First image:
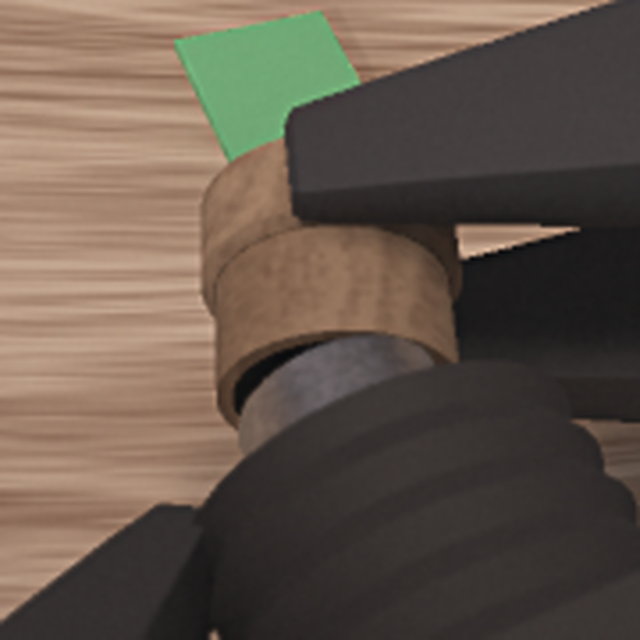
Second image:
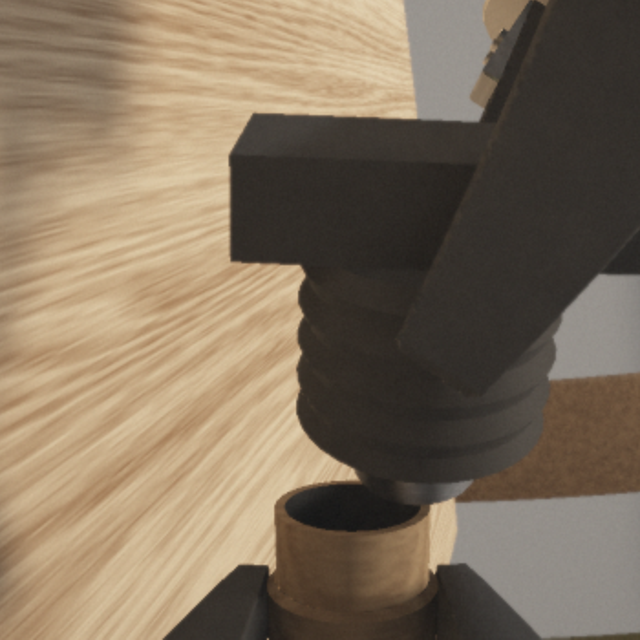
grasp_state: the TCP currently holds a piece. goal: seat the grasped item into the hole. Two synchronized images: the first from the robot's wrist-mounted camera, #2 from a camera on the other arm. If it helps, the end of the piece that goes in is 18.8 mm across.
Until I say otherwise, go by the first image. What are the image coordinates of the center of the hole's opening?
(339, 397)
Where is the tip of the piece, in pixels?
(333, 400)
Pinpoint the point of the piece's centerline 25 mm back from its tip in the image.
(455, 627)
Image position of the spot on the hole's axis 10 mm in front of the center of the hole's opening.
(345, 487)
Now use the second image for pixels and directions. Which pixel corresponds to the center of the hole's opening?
(352, 505)
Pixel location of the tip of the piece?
(414, 467)
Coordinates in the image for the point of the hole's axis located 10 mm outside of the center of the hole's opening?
(352, 443)
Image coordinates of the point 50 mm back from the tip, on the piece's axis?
(443, 141)
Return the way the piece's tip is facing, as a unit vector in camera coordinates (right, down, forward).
[-0.03, 0.95, 0.30]
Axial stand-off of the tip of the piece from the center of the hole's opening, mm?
6 mm
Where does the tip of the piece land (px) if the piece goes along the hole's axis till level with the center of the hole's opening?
(413, 503)
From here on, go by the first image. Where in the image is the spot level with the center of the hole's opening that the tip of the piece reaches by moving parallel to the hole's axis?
(330, 345)
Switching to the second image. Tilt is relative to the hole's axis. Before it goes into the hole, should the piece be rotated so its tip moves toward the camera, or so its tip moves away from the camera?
It should be rotated so its tip moves toward the camera.
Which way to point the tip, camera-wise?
Toward the camera.
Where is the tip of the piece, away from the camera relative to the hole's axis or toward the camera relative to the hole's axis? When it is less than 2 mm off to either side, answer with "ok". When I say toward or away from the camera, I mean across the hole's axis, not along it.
ok
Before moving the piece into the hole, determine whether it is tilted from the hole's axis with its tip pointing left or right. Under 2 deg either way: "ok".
Left
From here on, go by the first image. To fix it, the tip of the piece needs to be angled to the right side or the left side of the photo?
It needs to be angled to the right side.
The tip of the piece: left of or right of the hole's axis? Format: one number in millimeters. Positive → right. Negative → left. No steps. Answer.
-1
